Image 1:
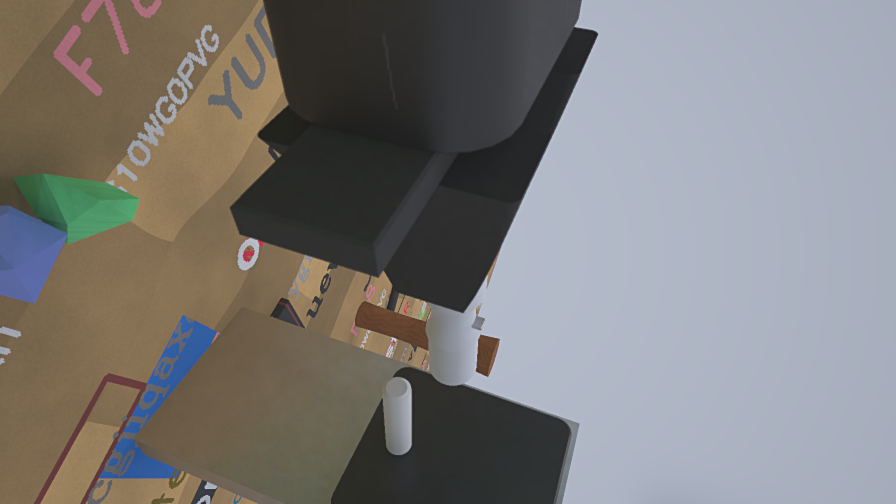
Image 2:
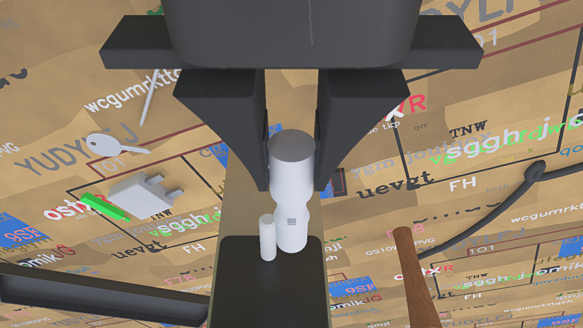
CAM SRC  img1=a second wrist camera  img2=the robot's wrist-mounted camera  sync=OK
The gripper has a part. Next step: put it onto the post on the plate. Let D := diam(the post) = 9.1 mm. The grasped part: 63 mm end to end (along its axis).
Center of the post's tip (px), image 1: [396, 387]
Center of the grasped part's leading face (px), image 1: [452, 365]
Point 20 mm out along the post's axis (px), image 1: [395, 350]
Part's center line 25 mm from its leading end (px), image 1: [453, 317]
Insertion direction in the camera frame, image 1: [-0.04, 0.70, 0.71]
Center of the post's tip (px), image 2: [267, 219]
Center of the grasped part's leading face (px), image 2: [291, 239]
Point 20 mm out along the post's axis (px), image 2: [267, 195]
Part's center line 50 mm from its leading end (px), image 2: [291, 169]
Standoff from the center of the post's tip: 3.9 mm
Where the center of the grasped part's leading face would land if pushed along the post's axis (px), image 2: [291, 243]
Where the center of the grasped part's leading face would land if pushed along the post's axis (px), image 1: [452, 372]

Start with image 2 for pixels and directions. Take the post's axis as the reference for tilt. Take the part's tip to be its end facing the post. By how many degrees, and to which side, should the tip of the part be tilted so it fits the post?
2° to the left

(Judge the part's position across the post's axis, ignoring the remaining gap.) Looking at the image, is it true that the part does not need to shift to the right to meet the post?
Yes

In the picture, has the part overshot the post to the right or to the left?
It has overshot to the right.

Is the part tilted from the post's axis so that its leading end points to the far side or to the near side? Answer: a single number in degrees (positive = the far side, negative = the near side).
-2

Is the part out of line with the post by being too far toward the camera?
Yes
